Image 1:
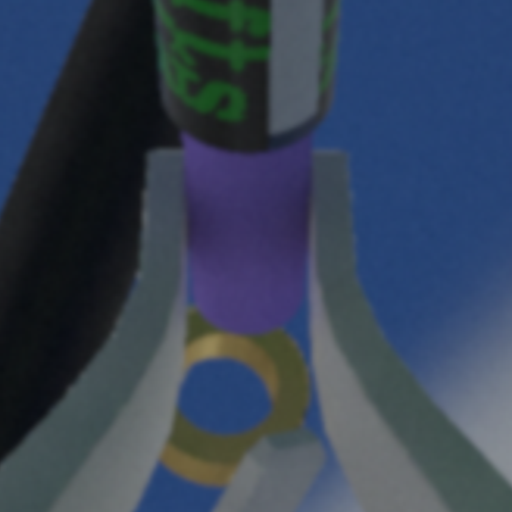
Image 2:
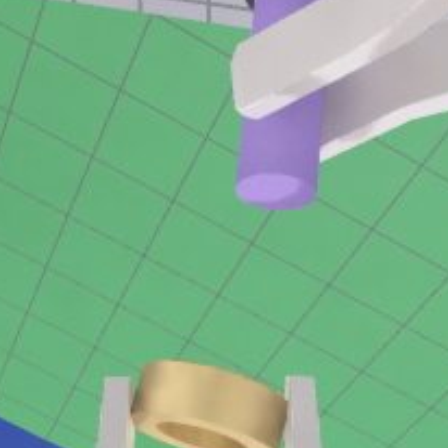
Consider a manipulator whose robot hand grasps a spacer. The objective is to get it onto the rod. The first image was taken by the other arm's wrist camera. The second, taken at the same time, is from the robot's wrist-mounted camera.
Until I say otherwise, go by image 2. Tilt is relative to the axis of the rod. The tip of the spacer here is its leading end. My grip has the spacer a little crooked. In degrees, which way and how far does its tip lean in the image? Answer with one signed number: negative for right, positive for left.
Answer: -10°
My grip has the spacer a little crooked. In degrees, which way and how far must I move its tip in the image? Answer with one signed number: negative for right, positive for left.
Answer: 10°
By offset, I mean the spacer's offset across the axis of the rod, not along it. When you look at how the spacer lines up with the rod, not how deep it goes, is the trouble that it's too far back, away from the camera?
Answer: Yes
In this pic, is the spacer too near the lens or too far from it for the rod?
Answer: Too far
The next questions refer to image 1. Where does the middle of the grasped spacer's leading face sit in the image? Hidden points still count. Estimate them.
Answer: (224, 383)
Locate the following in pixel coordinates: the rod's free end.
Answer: (248, 286)
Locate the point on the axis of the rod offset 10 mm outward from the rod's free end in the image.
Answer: (248, 338)
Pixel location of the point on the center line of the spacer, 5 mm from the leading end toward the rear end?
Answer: (221, 398)
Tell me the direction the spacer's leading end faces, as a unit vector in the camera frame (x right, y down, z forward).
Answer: [0.10, -0.46, -0.88]
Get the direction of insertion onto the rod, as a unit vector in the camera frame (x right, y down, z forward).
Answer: [0.00, -0.57, -0.82]
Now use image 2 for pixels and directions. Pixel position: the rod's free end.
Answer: (275, 192)
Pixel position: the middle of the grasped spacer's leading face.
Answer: (216, 387)
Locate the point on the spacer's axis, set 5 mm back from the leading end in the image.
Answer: (206, 423)
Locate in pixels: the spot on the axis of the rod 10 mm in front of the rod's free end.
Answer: (269, 260)
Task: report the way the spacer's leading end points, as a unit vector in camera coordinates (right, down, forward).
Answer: [0.26, -0.94, 0.22]
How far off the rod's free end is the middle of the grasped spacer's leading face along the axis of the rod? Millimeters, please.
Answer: 28.3 mm
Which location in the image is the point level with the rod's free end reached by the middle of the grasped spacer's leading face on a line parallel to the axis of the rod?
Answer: (236, 191)
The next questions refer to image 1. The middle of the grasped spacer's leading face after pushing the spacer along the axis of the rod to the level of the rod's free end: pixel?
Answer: (221, 246)
